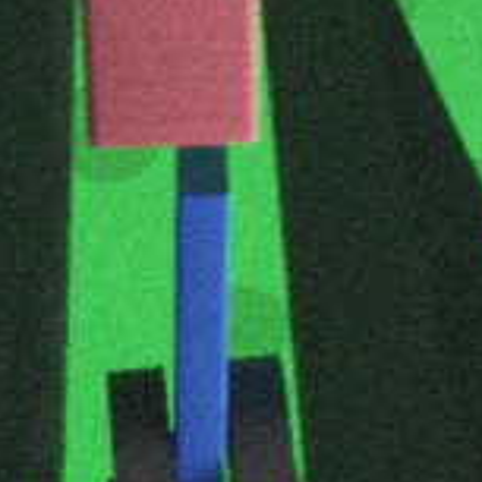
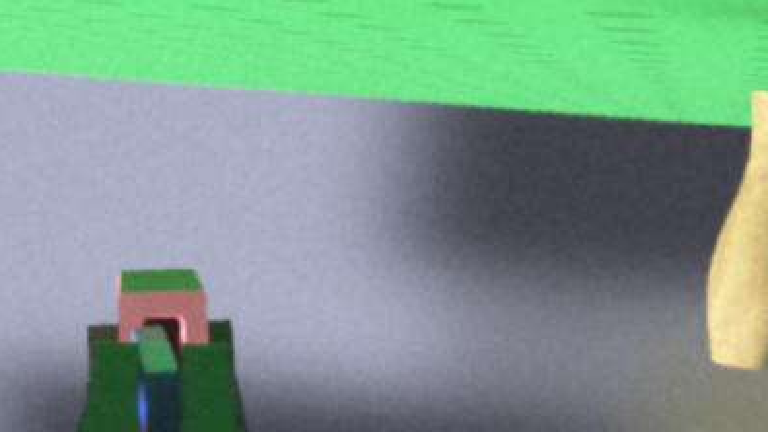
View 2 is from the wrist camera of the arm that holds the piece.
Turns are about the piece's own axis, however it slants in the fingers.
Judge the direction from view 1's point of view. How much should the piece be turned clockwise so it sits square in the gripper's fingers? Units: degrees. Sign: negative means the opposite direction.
-4

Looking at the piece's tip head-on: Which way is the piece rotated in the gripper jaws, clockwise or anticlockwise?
clockwise

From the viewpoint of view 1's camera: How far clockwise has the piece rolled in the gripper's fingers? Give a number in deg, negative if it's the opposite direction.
4

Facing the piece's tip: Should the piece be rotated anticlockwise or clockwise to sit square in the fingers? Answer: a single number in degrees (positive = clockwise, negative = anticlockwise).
-4
